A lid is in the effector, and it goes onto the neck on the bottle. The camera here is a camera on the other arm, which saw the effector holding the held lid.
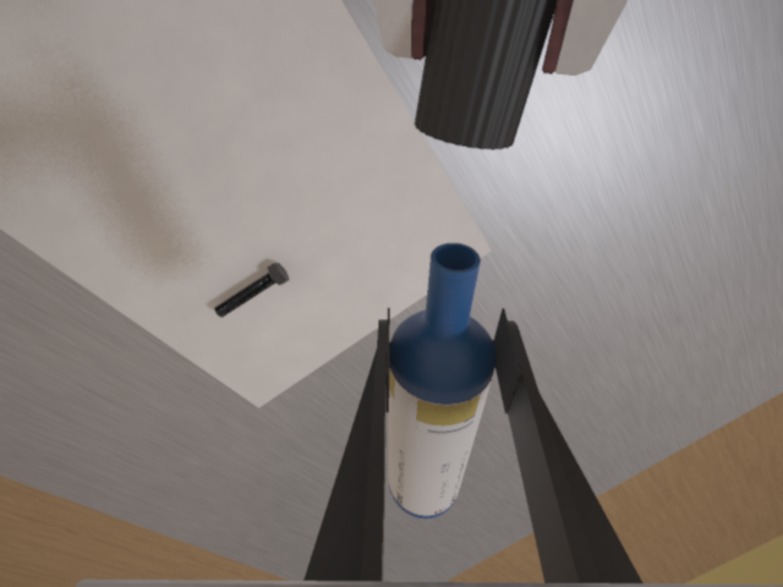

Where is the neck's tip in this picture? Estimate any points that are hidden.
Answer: (455, 257)

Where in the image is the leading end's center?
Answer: (463, 132)

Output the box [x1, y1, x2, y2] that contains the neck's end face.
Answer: [430, 242, 480, 273]

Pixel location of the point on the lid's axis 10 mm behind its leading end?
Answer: (479, 64)

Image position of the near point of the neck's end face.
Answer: (453, 273)

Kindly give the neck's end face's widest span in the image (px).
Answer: 51 px

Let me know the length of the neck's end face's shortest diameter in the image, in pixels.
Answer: 31 px

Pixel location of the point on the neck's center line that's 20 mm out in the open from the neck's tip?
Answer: (468, 166)

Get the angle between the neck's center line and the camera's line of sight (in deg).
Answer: 52°

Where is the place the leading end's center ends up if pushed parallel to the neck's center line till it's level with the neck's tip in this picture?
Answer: (448, 255)

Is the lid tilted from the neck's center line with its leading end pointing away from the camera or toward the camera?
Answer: toward

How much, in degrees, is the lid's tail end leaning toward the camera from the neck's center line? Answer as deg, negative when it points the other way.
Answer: -9

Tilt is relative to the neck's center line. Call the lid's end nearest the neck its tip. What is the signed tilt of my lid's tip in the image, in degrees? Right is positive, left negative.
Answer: -6°

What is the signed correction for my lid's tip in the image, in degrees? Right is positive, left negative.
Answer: 6°

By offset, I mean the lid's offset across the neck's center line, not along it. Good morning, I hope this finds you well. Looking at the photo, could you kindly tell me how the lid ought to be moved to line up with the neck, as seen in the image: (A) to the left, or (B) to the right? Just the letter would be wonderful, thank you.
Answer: B

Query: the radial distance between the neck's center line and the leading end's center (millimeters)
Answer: 2 mm
